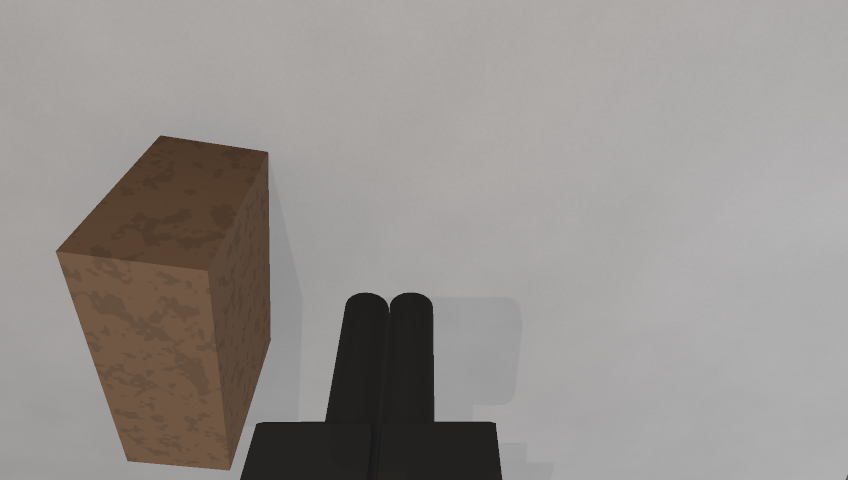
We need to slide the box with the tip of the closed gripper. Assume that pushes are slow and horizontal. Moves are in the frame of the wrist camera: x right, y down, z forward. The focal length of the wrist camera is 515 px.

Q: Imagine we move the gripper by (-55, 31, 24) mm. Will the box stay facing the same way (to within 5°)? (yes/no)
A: no

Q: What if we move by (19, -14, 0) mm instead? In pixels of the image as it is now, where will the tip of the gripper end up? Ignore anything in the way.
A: (465, 263)

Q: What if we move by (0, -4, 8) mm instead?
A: (392, 296)

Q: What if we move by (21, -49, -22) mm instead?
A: (485, 98)

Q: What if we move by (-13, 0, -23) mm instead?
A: (317, 334)

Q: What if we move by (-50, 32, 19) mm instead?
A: (218, 418)

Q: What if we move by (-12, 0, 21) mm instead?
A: (352, 306)
